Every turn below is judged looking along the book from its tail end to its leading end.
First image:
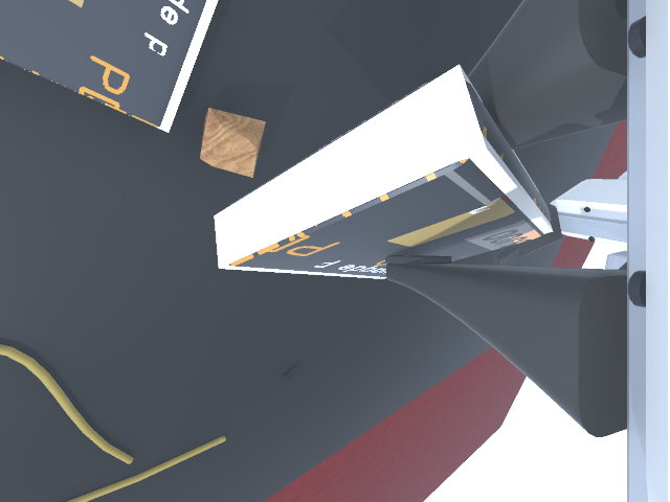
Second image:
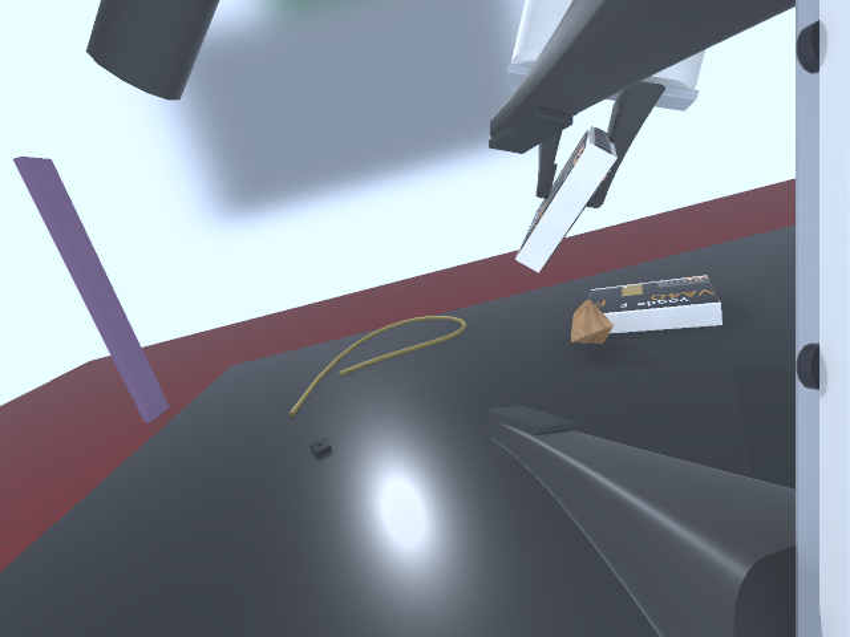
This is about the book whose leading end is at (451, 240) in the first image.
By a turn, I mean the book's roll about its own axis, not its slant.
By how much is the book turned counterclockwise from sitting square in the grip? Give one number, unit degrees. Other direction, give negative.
17

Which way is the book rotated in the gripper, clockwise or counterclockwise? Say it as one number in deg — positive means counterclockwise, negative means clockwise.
17
